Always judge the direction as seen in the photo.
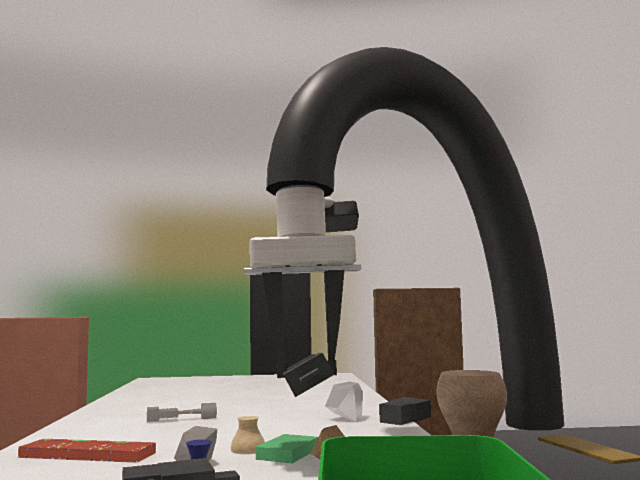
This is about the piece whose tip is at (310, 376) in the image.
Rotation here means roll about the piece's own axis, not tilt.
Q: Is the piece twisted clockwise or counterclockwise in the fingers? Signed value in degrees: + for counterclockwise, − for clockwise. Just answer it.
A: 27

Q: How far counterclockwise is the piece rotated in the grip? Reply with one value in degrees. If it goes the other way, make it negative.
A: 27
